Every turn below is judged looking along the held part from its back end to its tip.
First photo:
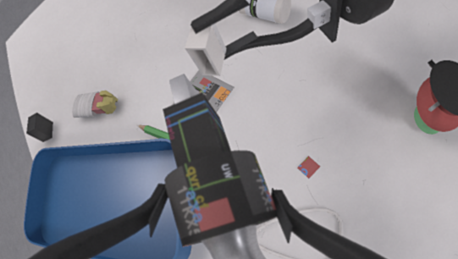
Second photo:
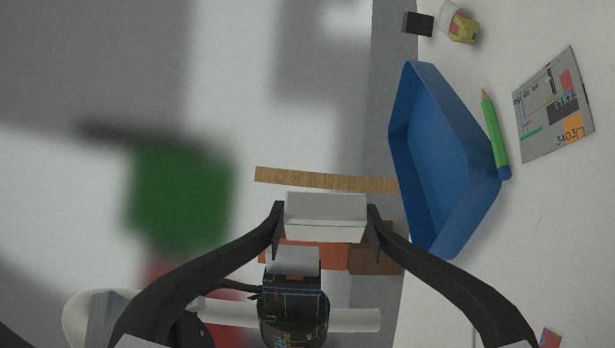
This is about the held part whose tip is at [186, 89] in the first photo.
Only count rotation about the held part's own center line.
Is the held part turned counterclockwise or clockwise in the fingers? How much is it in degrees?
Counterclockwise, 17.5°
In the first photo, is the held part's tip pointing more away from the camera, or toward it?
Away
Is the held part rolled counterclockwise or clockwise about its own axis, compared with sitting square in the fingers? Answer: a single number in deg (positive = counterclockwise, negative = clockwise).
17.5
